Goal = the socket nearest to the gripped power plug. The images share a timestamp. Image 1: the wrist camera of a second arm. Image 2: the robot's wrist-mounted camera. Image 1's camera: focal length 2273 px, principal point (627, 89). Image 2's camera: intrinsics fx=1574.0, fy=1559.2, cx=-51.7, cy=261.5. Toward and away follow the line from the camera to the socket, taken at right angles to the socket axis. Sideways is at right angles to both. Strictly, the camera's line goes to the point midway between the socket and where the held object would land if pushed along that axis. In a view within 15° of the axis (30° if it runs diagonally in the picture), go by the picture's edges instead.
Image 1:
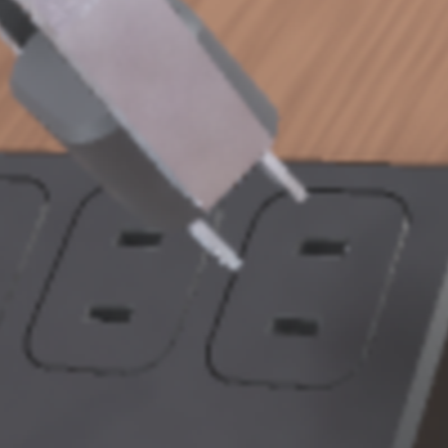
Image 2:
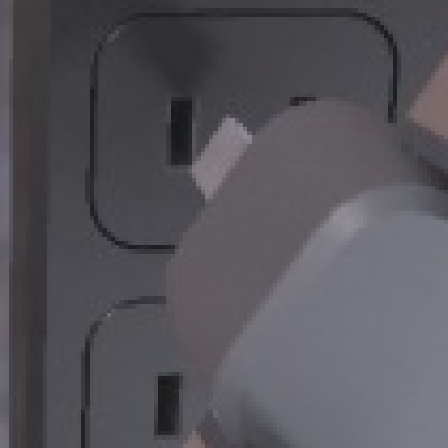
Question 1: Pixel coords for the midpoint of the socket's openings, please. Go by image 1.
(307, 285)
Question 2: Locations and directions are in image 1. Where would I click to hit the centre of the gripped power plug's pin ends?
(260, 224)
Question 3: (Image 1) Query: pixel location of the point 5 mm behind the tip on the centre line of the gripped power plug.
(241, 204)
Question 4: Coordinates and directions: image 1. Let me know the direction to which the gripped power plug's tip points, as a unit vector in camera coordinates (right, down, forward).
[0.38, 0.58, 0.73]
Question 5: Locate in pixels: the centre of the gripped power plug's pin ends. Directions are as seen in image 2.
(269, 177)
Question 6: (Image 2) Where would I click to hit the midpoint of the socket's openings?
(242, 133)
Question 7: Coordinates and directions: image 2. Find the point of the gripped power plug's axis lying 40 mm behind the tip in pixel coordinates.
(401, 364)
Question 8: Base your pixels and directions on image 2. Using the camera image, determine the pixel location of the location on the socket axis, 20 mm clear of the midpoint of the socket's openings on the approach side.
(294, 184)
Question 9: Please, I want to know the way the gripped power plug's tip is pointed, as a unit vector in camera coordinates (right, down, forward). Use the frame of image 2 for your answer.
[-0.05, -0.39, 0.92]
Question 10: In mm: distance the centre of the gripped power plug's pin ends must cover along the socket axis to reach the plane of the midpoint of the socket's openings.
15 mm
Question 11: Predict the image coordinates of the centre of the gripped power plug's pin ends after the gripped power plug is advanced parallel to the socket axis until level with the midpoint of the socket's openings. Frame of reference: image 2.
(232, 139)
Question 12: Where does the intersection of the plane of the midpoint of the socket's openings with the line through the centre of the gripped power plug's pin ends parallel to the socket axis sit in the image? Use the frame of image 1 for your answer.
(306, 279)
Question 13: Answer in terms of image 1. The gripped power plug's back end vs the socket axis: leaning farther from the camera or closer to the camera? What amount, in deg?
farther, 4°
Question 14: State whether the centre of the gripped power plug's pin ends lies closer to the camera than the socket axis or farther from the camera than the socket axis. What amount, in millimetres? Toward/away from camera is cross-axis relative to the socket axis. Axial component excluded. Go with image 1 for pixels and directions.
farther, 1 mm
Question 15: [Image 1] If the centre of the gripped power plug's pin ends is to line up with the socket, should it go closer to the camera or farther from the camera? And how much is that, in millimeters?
closer, 1 mm
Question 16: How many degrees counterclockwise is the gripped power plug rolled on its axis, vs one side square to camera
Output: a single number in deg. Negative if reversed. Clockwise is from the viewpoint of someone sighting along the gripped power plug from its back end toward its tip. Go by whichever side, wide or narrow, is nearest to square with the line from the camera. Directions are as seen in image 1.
6
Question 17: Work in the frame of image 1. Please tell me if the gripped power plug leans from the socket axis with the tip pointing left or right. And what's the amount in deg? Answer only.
right, 2°
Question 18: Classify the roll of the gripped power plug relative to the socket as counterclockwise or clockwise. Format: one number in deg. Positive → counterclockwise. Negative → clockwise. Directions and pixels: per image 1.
-31
